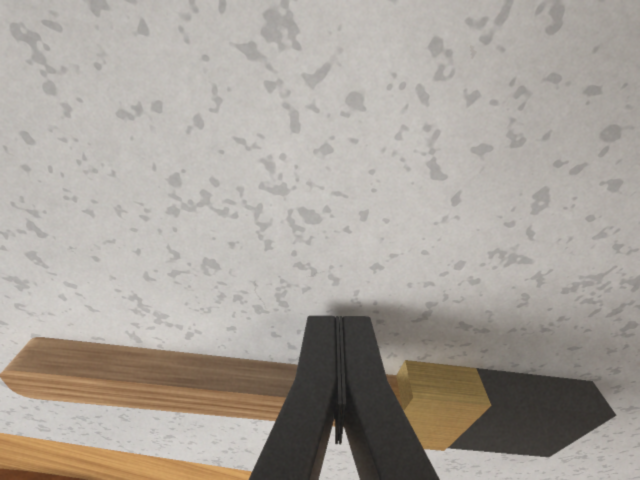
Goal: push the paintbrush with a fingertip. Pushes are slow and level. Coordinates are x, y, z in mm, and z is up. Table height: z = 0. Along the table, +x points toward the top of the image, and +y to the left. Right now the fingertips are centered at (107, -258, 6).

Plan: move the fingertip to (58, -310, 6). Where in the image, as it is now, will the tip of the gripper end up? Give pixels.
(467, 418)

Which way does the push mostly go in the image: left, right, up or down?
right

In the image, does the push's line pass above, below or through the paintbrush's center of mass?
Above it

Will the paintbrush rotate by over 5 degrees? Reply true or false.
true

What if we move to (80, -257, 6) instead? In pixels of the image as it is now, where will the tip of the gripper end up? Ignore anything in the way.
(330, 386)
